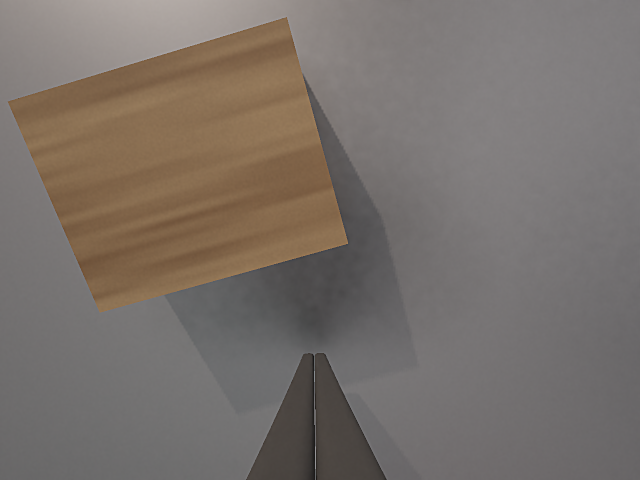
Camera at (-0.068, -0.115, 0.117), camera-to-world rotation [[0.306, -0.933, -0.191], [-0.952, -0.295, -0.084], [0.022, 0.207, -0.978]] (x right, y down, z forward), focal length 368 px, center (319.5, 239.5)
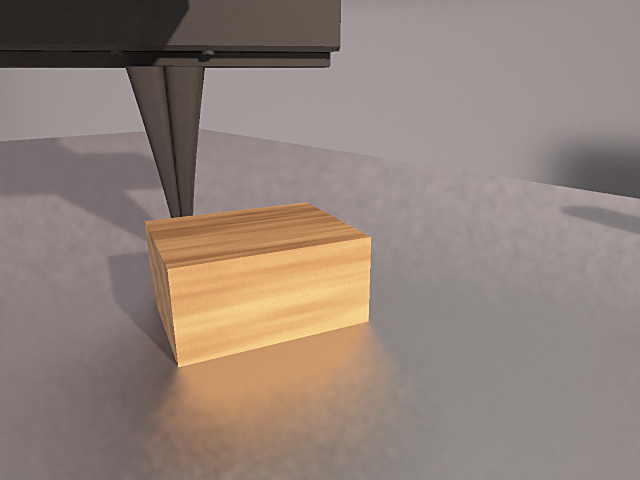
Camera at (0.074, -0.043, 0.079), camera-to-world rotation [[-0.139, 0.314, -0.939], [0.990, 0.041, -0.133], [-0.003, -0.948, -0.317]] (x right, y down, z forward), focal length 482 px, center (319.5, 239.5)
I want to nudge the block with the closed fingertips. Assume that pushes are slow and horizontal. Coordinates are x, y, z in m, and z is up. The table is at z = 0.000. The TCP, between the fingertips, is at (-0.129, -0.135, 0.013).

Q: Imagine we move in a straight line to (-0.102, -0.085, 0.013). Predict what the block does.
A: It slides, and turns clockwise by about 25° (seen from above).
